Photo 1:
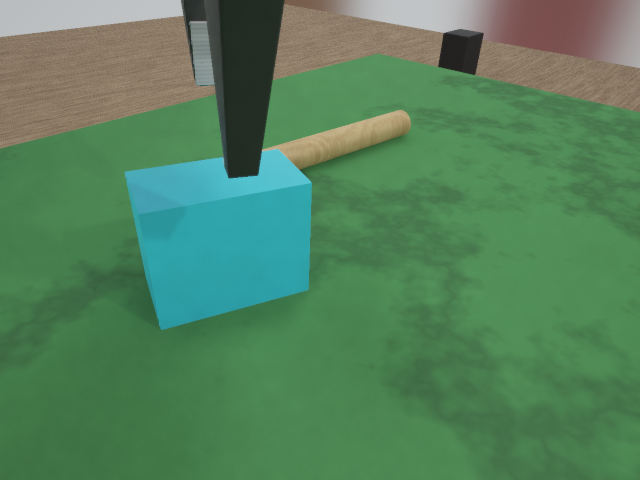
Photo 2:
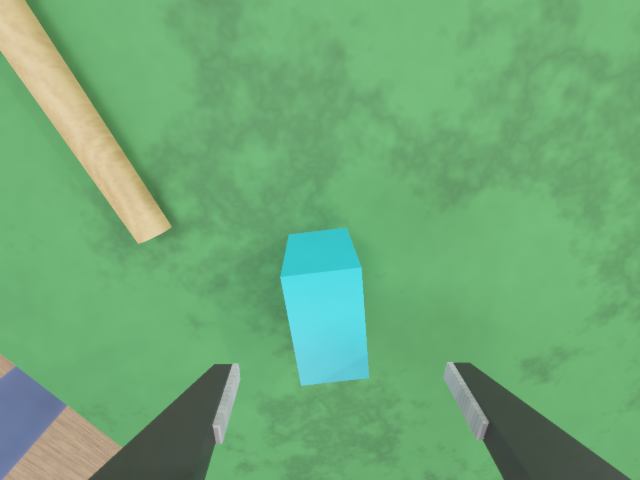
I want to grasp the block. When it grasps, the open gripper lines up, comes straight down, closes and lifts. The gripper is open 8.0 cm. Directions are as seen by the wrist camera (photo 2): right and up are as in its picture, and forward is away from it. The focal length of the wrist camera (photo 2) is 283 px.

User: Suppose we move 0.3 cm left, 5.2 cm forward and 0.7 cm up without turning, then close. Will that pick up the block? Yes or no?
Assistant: Yes
